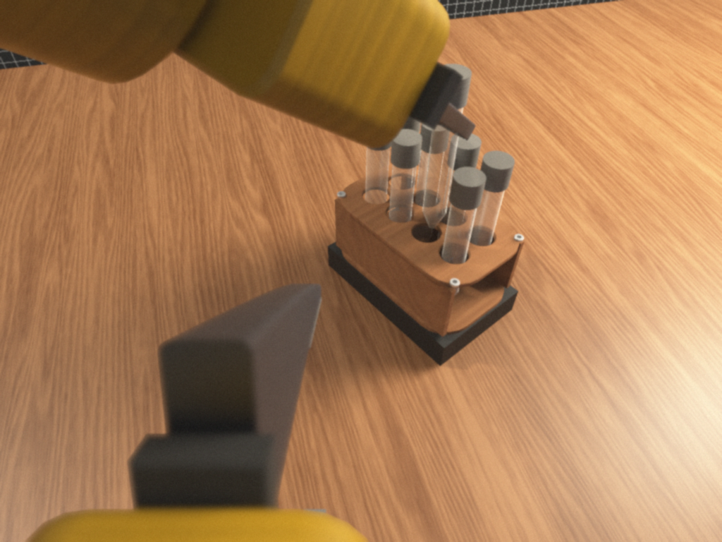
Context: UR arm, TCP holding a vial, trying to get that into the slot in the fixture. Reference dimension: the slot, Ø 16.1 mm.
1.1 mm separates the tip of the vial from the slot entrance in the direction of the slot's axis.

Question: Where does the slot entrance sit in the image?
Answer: (426, 232)
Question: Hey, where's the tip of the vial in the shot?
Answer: (432, 226)
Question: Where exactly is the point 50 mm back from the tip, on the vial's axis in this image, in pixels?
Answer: (443, 149)
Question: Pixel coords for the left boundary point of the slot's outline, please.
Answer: (411, 230)
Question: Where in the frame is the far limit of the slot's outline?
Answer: (427, 222)
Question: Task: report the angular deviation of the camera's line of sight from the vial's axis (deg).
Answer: 49°
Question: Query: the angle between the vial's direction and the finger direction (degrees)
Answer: 52°
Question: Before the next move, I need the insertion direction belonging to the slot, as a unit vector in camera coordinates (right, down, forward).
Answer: [-0.01, 0.68, 0.73]
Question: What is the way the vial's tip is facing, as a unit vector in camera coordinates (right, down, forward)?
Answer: [-0.01, 0.69, 0.72]
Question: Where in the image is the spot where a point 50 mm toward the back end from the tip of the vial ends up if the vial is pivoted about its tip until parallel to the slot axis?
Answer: (443, 149)
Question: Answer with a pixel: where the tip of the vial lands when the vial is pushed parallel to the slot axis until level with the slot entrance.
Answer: (431, 228)
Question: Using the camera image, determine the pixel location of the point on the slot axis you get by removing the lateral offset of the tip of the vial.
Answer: (426, 230)
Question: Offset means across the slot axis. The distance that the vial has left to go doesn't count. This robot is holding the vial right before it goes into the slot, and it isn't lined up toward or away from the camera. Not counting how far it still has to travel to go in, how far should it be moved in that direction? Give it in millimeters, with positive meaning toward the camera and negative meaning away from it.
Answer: +3.6 mm
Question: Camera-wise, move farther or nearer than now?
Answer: Nearer
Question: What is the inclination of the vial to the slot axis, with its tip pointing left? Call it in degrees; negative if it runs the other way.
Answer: 0
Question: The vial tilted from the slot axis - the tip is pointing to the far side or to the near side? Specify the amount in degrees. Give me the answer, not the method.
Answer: 0°
